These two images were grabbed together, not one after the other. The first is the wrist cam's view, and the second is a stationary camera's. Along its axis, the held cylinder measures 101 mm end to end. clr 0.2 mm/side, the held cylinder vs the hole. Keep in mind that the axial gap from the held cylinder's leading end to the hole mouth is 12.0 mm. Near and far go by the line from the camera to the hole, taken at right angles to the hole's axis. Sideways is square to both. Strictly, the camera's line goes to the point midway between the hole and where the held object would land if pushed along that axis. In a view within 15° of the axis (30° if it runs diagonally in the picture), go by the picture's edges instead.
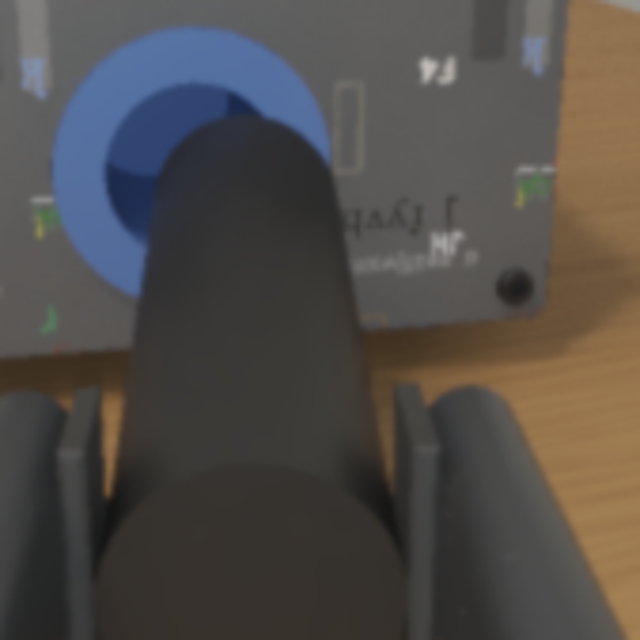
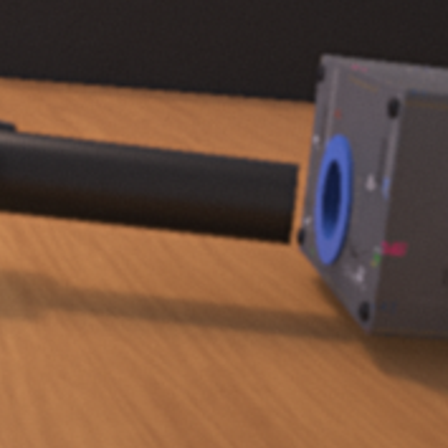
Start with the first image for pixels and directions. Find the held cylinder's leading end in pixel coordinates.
(245, 206)

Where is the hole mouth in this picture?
(193, 173)

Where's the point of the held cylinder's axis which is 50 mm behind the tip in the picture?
(247, 351)

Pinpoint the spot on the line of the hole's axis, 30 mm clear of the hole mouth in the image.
(232, 241)

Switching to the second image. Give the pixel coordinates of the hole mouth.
(331, 200)

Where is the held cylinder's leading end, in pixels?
(294, 204)

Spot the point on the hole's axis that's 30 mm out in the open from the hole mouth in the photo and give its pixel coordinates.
(232, 191)

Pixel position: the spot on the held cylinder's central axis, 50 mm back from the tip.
(124, 185)

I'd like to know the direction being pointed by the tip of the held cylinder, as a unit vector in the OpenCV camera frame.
[0.99, 0.11, 0.06]

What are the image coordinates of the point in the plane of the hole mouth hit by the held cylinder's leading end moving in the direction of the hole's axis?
(334, 208)

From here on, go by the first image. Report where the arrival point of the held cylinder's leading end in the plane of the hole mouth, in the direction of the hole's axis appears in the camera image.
(229, 180)

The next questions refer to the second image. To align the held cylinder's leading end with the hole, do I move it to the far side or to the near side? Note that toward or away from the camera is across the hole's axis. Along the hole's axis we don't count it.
far side

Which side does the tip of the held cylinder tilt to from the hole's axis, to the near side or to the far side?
near side

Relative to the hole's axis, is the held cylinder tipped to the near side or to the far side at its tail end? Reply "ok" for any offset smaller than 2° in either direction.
far side

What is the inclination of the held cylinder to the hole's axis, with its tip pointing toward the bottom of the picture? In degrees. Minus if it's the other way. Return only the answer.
2

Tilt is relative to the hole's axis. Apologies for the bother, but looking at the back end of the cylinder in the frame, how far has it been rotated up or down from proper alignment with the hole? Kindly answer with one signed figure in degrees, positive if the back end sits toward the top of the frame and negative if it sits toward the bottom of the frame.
+2°
